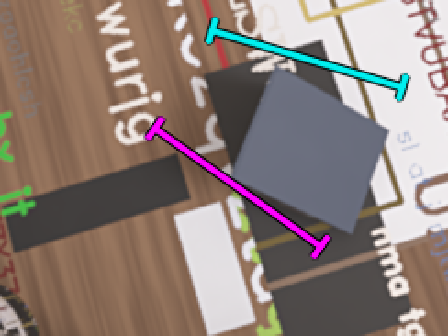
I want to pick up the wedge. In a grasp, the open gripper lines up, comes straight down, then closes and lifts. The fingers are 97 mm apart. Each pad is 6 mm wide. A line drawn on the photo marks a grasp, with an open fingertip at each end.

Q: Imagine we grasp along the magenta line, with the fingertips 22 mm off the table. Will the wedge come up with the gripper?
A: No.
